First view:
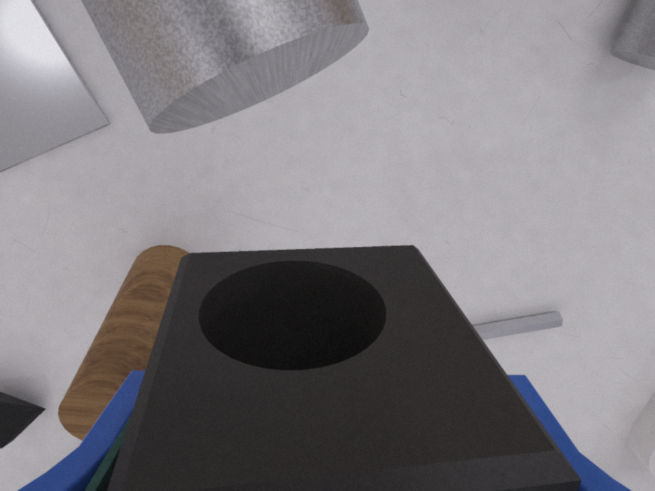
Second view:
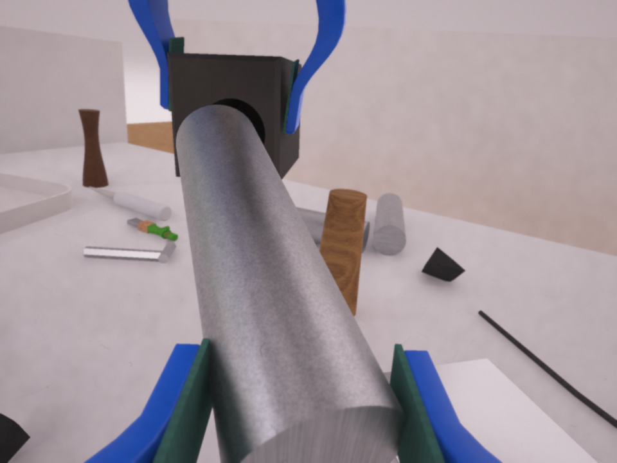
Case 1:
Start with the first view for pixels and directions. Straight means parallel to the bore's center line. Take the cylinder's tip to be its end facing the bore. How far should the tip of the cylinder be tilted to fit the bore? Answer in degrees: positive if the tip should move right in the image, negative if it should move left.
-25°

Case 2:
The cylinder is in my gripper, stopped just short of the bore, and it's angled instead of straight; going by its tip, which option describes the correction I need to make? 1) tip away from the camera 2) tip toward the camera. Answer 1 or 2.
1

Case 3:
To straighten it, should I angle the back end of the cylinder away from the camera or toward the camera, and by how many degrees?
Toward the camera, 16 degrees

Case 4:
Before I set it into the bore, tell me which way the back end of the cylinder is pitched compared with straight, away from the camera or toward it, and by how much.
Away from the camera by 16°

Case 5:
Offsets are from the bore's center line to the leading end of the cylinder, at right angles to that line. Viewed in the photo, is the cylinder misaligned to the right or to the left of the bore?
Left
